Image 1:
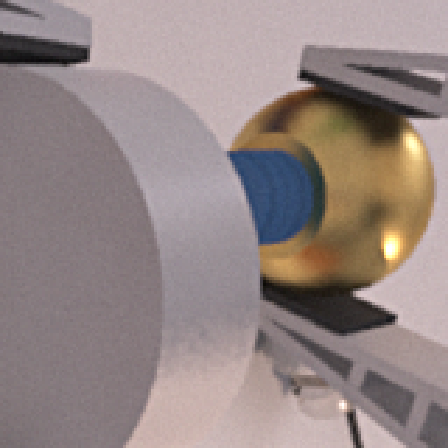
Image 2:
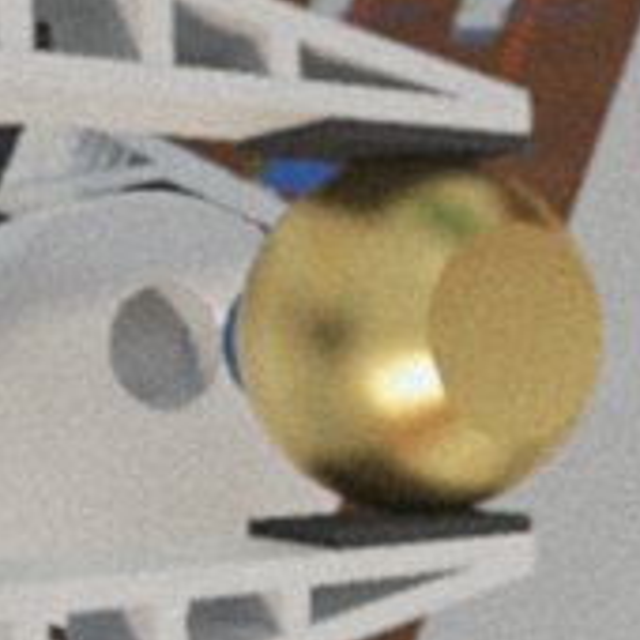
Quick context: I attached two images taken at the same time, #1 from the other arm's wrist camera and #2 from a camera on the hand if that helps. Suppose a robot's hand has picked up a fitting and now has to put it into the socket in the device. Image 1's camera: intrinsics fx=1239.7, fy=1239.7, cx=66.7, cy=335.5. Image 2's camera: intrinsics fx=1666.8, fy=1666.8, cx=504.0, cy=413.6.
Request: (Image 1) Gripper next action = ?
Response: It's lined up and straight, so slide it straight in.
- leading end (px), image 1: [227, 200]
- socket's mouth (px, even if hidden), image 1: [109, 210]
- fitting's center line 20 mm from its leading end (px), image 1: [316, 192]
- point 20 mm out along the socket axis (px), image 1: [218, 201]
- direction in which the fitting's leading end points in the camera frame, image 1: [-0.69, 0.13, -0.71]
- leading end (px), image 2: [279, 341]
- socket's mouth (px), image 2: [170, 345]
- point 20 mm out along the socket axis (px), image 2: [268, 341]
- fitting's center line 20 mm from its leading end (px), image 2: [402, 336]
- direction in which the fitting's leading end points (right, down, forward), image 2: [-0.61, -0.01, 0.80]
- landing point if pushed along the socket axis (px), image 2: [170, 345]
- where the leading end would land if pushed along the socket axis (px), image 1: [109, 210]

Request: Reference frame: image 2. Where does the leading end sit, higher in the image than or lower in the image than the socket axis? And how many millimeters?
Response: 0 mm

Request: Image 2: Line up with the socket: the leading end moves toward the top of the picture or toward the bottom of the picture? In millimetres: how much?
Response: 0 mm
